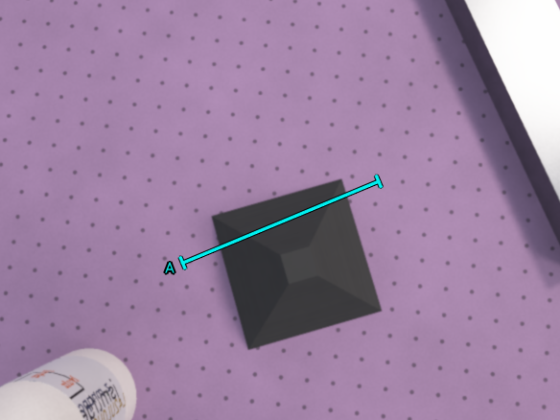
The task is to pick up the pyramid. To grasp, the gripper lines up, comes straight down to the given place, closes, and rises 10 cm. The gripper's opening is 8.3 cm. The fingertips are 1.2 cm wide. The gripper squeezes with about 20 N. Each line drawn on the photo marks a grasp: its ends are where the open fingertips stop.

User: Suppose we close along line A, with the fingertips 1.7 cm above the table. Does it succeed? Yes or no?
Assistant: No
